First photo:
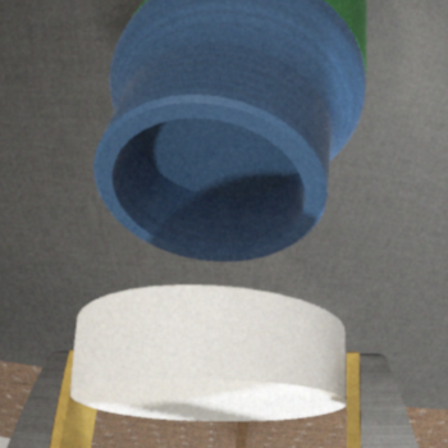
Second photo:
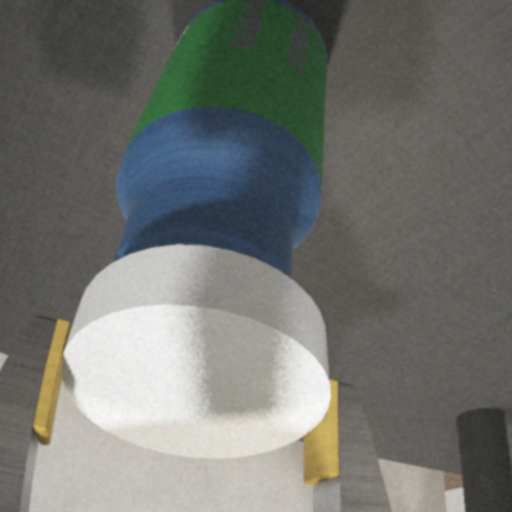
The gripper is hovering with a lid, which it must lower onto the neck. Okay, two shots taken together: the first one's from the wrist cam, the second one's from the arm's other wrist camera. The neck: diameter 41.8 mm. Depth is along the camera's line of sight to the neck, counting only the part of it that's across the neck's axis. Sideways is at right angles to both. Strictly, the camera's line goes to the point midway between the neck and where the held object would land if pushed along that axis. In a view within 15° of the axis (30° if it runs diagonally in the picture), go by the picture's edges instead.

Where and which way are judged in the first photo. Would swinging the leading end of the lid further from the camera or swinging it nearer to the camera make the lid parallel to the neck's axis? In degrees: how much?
10° further
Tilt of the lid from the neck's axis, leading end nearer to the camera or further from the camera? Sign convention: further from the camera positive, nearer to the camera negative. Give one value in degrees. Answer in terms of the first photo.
-10
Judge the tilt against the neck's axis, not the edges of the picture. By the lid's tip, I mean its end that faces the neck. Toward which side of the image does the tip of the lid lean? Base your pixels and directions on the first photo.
Left
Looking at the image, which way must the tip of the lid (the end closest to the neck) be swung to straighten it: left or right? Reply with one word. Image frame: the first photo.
right
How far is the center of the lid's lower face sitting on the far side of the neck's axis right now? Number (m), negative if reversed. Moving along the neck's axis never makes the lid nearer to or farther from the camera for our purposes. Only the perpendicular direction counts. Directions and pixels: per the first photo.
0.0127
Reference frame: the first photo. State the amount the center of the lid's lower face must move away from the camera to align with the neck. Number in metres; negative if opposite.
-0.0127
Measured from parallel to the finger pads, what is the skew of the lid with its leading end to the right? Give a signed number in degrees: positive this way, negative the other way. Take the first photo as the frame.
-2
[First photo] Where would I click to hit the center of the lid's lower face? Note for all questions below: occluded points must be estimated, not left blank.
[210, 333]
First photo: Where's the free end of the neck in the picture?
[206, 195]
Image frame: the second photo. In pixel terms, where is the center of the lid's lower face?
[200, 341]
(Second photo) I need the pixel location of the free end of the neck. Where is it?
[199, 291]
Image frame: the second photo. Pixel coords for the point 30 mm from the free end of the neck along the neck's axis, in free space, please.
[182, 417]
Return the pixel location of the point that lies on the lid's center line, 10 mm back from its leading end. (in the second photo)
[194, 386]
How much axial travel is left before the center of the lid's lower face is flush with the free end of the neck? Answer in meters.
0.0195 m
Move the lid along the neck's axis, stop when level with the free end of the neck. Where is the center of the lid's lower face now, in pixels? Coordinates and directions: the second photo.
[213, 257]
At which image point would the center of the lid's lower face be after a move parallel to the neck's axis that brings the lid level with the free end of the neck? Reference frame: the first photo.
[225, 242]
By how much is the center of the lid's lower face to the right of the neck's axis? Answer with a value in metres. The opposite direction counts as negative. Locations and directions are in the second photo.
0.0017
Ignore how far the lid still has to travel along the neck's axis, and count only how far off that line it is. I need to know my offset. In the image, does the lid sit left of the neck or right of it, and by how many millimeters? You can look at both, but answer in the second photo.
Right of it, 1.7 mm
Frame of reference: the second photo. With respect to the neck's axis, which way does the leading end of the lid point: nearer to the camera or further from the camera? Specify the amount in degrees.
11° further
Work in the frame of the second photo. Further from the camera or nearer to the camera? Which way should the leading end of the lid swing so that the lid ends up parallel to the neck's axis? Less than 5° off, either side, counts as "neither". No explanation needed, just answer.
Nearer
